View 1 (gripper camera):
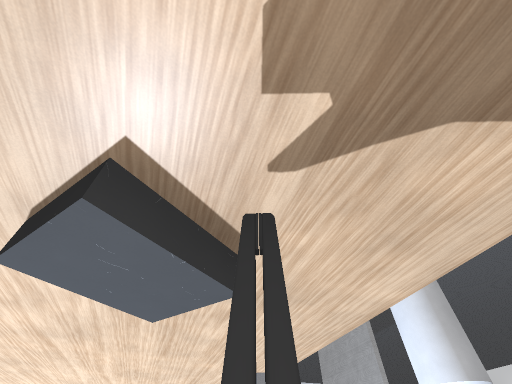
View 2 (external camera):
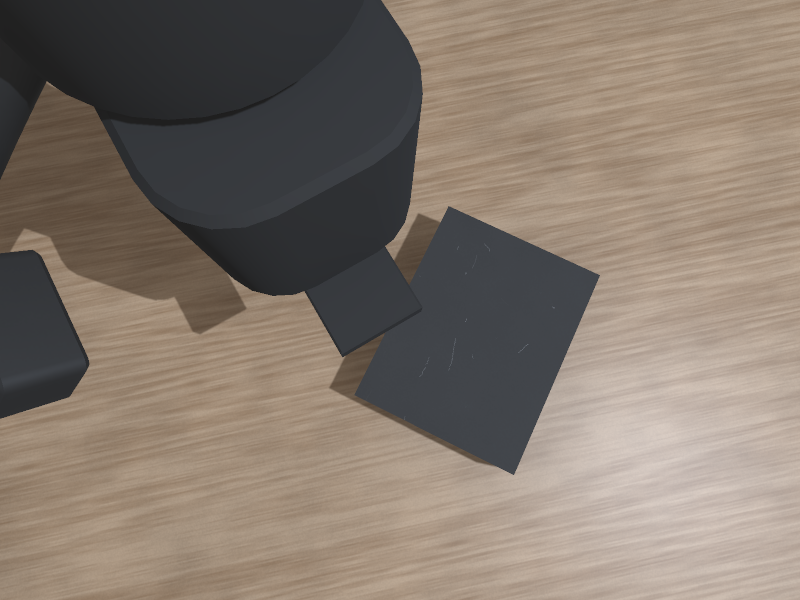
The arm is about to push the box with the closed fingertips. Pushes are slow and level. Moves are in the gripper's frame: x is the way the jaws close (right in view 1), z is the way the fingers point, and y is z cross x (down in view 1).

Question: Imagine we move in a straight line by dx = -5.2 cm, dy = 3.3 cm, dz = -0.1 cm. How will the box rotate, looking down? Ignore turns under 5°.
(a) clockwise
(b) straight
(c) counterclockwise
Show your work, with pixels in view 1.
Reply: The push goes from (258, 215) to (152, 261).
In view 1, it goes mostly left.
The center of mass is at (136, 259). Projected to the push's height, it's at (130, 272).
The push's line passes through the center of mass.
Pushing left, through the center of mass, slides it with almost no turn.
Answer: b

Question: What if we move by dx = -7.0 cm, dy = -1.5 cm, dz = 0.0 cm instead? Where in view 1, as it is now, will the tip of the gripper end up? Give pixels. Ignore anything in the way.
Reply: (61, 190)

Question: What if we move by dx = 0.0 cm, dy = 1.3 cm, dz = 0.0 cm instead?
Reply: (258, 234)

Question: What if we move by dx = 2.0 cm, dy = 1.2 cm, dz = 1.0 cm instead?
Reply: (302, 214)
